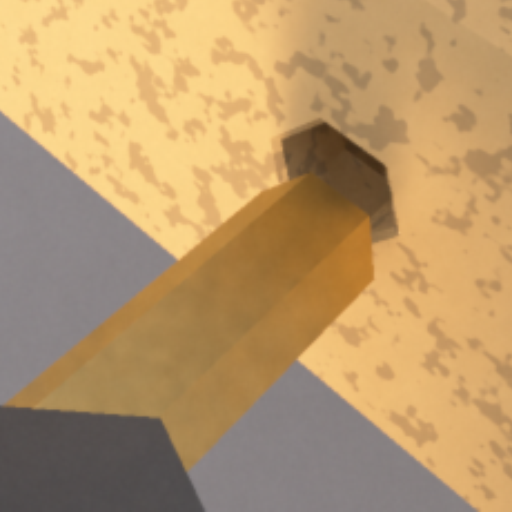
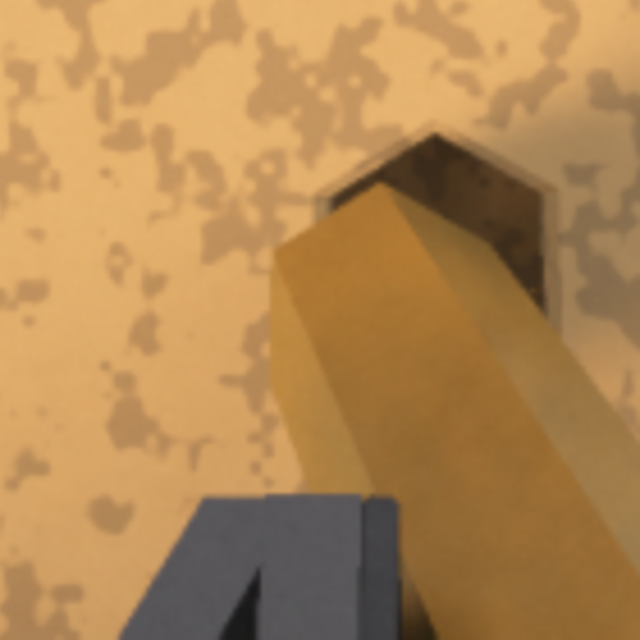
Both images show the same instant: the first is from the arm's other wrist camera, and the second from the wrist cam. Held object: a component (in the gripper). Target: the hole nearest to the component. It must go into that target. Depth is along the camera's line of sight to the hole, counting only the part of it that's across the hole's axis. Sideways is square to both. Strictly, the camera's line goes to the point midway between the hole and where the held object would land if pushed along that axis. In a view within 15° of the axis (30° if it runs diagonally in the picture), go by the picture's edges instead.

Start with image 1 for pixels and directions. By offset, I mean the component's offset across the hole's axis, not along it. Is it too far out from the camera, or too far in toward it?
Too far out from the camera, 1.9 mm.
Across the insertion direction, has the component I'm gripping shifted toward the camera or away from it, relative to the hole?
It has shifted away from the camera.
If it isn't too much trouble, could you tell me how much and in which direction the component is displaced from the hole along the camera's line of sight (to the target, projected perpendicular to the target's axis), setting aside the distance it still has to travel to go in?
1.9 mm away from the camera
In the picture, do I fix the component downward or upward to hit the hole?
Fix it upward in the picture.
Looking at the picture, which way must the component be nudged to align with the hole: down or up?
Up
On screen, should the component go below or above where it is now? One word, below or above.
above
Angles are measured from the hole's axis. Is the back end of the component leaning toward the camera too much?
Yes
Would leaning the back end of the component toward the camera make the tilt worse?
Yes
